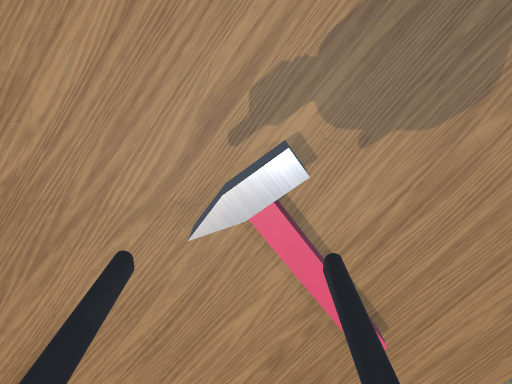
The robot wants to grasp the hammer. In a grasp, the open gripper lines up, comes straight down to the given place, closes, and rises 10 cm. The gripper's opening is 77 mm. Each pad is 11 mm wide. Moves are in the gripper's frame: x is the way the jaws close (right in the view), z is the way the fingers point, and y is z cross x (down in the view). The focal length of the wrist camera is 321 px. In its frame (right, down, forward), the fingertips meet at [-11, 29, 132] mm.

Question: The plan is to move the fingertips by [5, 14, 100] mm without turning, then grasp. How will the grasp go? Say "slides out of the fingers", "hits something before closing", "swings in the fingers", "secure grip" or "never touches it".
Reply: secure grip
